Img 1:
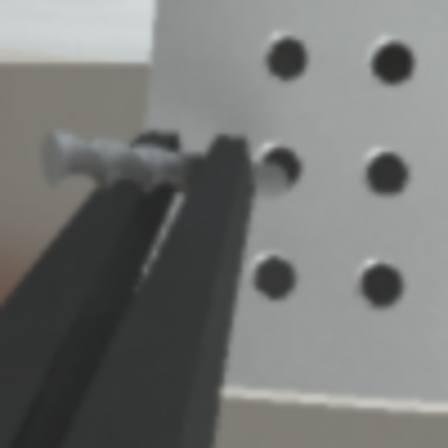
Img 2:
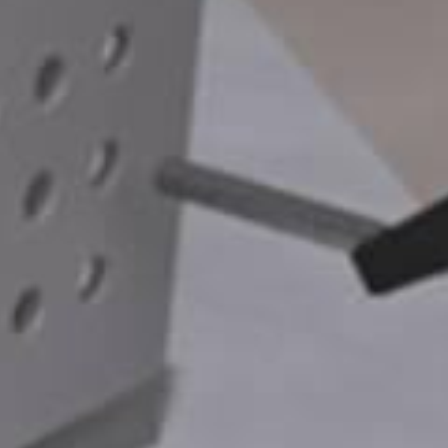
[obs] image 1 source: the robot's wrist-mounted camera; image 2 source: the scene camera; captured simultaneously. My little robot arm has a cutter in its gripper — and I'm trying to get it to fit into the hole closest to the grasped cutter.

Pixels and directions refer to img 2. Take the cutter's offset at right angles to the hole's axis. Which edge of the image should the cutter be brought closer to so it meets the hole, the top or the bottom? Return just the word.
bottom
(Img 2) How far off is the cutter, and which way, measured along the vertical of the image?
0.9 mm toward the top
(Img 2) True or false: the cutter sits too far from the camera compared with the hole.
False
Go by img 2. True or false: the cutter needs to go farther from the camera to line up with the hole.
True
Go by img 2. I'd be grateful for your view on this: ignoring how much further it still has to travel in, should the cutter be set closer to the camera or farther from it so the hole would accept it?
farther
